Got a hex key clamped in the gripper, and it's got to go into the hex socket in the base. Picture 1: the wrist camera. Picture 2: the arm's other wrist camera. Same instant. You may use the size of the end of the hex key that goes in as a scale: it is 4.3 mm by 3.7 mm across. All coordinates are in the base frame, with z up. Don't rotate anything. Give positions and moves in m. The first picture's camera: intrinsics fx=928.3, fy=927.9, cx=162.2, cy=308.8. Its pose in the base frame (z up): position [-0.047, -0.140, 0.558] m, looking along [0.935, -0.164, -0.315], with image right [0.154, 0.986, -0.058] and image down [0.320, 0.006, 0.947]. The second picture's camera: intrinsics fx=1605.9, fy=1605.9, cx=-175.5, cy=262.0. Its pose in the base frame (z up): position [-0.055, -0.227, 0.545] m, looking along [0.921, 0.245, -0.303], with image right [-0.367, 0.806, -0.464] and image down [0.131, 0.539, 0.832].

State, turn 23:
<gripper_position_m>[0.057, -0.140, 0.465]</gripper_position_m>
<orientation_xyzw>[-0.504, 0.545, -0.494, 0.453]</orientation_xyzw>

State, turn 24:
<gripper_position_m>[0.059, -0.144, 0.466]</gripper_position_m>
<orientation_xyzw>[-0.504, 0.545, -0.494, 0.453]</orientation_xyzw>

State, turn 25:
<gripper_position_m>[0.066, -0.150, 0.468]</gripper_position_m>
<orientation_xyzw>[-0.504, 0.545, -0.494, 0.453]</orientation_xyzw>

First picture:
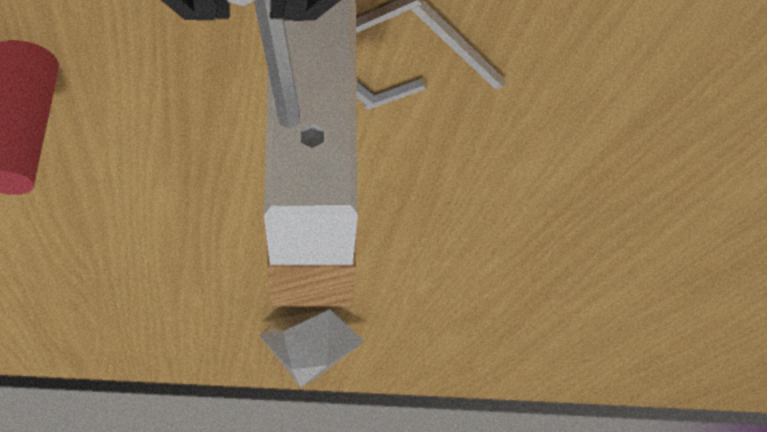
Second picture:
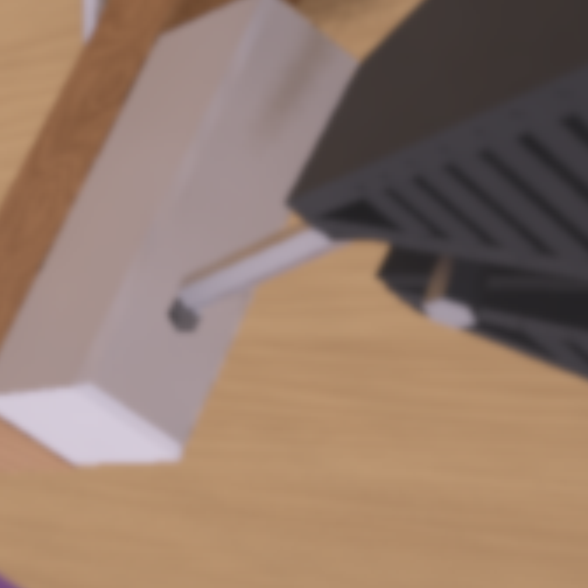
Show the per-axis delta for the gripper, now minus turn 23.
[0.009, -0.010, 0.003]
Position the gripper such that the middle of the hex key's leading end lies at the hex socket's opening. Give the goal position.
[0.073, -0.146, 0.468]
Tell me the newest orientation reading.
[-0.504, 0.545, -0.494, 0.453]
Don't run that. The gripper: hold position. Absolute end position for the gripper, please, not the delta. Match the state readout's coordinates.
[0.066, -0.150, 0.468]
